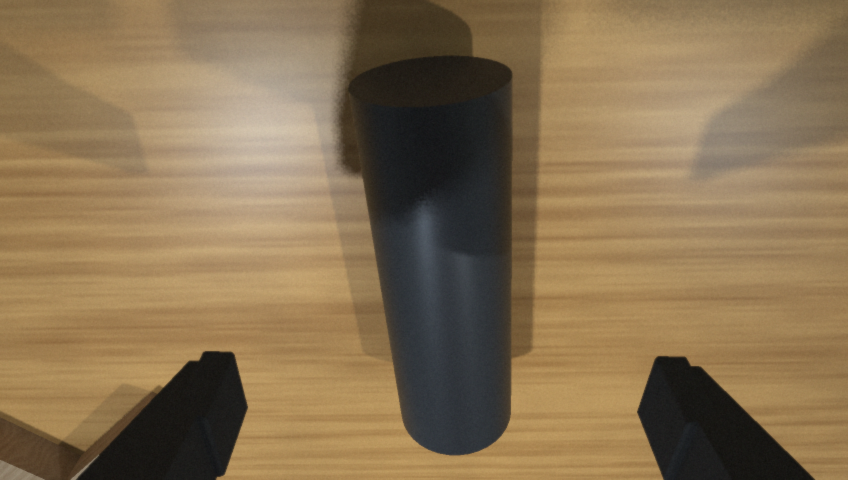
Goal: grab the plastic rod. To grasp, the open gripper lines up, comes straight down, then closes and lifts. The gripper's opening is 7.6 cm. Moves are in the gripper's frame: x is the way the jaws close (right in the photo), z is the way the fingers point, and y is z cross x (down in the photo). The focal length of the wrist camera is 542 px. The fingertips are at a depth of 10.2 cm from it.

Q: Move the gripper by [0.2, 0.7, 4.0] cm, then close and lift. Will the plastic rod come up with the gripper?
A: Yes

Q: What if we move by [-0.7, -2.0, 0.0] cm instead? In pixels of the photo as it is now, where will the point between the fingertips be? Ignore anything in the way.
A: [402, 300]

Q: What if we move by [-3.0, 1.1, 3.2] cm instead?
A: [319, 311]

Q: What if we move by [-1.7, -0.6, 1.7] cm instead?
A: [361, 300]

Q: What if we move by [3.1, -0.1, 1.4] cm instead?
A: [587, 328]

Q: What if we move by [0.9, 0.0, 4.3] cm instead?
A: [474, 253]

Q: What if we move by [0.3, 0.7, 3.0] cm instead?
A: [452, 309]

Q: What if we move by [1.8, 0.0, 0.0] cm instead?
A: [538, 383]

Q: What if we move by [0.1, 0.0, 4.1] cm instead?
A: [444, 256]
